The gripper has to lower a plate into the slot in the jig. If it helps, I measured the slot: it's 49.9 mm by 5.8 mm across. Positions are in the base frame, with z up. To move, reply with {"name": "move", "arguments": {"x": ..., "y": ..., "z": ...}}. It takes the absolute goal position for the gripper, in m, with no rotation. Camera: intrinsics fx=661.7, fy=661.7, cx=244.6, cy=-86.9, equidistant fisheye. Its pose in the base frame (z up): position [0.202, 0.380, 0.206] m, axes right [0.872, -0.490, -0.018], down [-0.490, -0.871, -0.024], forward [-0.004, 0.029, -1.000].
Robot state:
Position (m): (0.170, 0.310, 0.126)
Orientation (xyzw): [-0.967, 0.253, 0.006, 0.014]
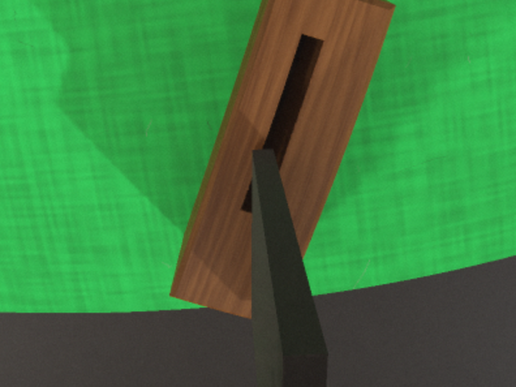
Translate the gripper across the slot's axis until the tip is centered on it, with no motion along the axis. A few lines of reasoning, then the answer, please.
Now at (0.170, 0.310, 0.126)
Move by (0.019, 0.024, 0.000)
x: 0.170 + 0.019 = 0.189
y: 0.310 + 0.024 = 0.334
z: 0.126 + 0.000 = 0.126
Answer: {"name": "move", "arguments": {"x": 0.189, "y": 0.334, "z": 0.126}}
